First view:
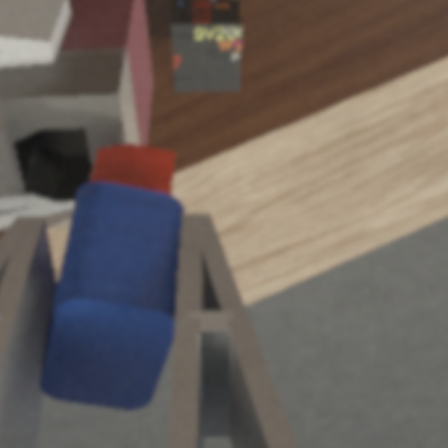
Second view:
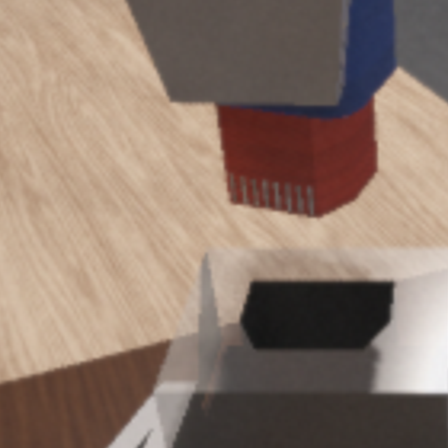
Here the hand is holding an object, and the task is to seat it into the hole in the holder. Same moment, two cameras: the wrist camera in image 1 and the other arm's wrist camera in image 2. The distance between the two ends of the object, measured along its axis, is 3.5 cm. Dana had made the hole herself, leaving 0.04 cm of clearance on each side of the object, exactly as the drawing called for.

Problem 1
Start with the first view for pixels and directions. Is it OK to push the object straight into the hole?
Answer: Not yet. Roll the object 17.4 deg counterclockwise, as seen from its back end. Move the object 12.3 mm left and 6.9 mm away from the camera. Then slide it straight in.
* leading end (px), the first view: [128, 180]
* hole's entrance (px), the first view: [55, 166]
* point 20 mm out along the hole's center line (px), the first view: [35, 251]
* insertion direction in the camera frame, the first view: [-0.02, -0.60, 0.80]
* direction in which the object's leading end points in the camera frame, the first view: [-0.02, -0.60, 0.80]
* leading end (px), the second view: [296, 186]
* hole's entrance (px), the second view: [316, 313]
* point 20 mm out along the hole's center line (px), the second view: [300, 151]
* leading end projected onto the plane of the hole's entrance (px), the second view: [302, 244]
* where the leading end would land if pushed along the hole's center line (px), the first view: [132, 148]
